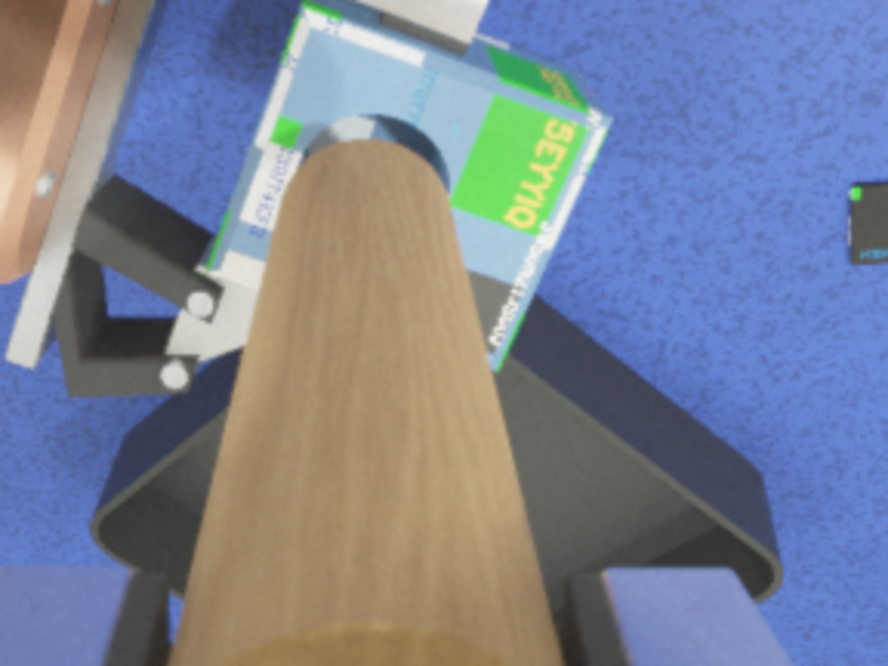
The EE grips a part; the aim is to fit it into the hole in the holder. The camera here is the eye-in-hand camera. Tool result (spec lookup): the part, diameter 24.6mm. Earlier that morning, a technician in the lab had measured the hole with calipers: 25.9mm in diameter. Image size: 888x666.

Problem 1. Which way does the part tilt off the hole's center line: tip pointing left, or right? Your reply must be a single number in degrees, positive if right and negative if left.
0
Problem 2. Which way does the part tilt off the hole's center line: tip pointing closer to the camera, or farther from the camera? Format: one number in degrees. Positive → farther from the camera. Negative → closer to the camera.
3
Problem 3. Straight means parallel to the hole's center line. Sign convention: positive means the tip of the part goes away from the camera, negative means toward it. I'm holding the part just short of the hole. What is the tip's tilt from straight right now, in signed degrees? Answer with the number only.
3
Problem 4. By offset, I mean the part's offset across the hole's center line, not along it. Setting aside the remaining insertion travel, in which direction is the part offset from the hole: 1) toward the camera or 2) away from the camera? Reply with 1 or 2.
1
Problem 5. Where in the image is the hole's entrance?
(372, 189)
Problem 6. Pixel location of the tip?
(364, 223)
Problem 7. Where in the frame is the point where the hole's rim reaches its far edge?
(371, 262)
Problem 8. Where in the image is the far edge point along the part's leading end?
(364, 305)
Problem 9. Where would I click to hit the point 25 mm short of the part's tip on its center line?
(364, 292)
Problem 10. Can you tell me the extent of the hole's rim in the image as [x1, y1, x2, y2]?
[293, 114, 450, 262]
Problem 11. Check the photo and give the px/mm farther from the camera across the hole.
5.7
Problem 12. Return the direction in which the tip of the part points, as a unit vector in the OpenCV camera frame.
[-0.01, -0.23, 0.97]
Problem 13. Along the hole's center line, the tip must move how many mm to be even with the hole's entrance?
26.6 mm
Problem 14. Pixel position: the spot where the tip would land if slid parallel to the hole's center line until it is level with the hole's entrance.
(365, 161)
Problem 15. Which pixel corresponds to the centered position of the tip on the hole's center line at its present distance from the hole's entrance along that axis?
(372, 254)
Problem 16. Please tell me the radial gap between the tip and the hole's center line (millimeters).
4.9
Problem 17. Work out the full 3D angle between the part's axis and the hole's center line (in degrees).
3
